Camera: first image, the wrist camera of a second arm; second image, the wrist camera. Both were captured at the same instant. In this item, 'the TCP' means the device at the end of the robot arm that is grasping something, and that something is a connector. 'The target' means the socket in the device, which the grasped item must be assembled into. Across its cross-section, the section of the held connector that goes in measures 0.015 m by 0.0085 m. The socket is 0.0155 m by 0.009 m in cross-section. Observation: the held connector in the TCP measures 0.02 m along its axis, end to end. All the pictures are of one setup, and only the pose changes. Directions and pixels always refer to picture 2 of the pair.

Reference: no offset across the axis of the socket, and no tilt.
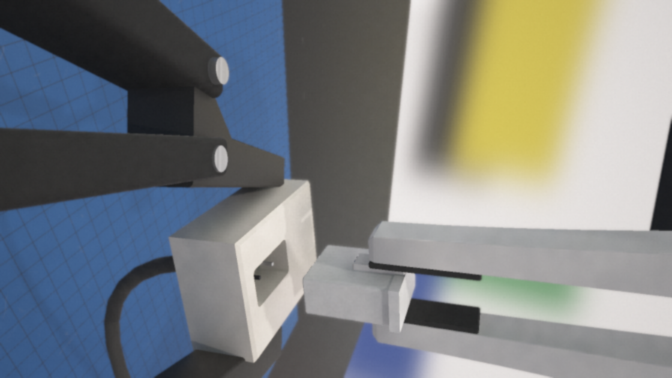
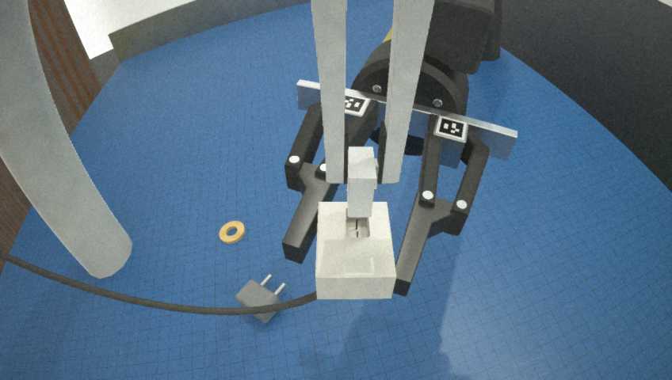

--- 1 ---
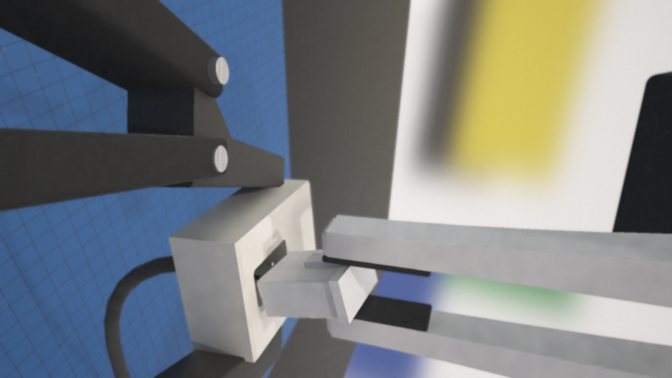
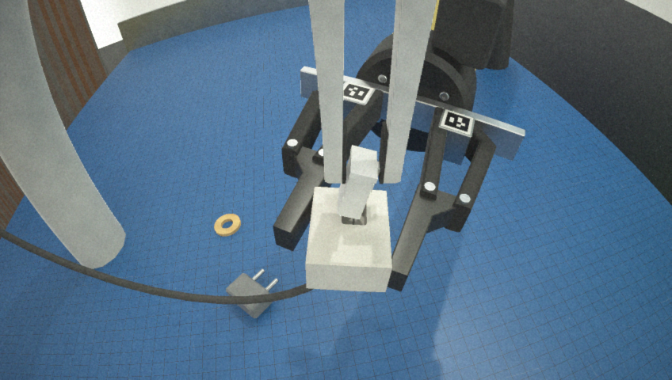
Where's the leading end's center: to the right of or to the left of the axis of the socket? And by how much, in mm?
Left, 2.1 mm
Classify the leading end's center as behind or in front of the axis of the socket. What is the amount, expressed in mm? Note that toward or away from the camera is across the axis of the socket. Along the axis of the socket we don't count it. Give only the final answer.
Behind, 0.6 mm
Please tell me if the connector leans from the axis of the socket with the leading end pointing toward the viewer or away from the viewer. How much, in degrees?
Toward, 4.9°
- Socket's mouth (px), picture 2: (354, 208)
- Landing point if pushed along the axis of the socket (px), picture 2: (348, 207)
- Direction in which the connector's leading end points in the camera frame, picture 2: [-0.24, 0.75, 0.61]

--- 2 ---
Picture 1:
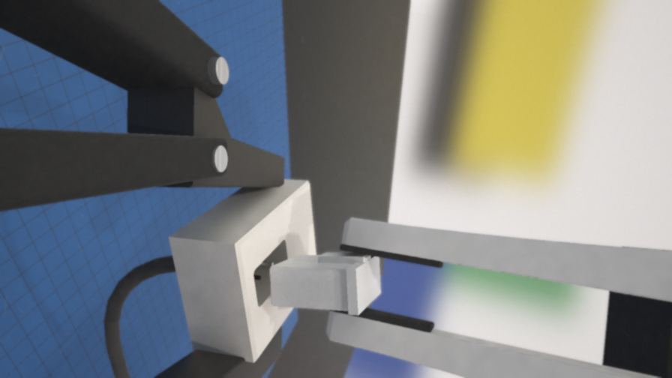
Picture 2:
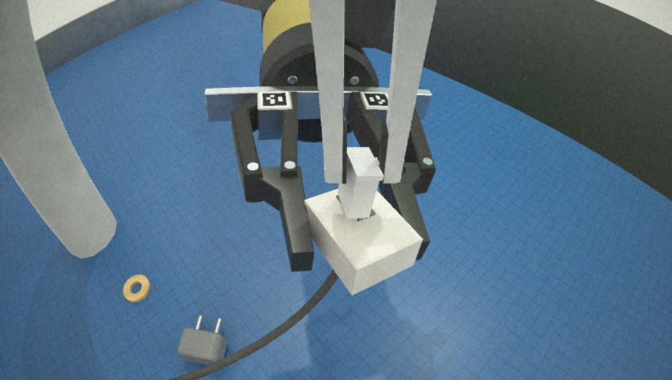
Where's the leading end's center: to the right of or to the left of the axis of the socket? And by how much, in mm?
Left, 1.0 mm
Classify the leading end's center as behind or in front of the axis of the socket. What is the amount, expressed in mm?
In front, 2.5 mm
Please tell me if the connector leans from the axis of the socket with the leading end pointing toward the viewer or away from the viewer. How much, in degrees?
Toward, 3.4°
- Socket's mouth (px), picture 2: (355, 205)
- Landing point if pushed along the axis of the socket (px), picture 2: (352, 209)
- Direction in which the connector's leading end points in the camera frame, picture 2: [-0.15, 0.77, 0.62]
